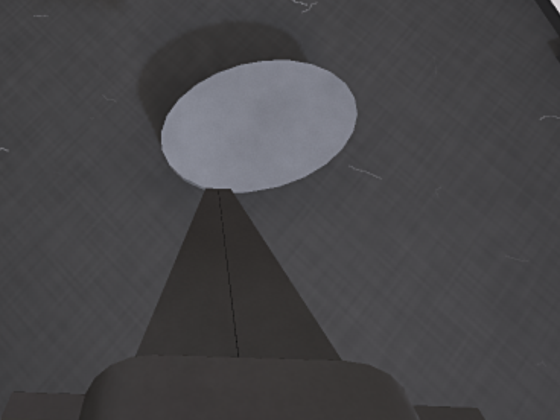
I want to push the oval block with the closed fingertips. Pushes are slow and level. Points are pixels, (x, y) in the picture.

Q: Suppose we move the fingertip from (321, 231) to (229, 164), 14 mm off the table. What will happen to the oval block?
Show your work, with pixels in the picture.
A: In the picture, it goes mostly left.
The center of mass is at (254, 128).
The push's line passes below the center of mass.
Pushing left, below the center of mass, turns it clockwise.
Answer: It slides, and turns clockwise by about 25° (seen from above).
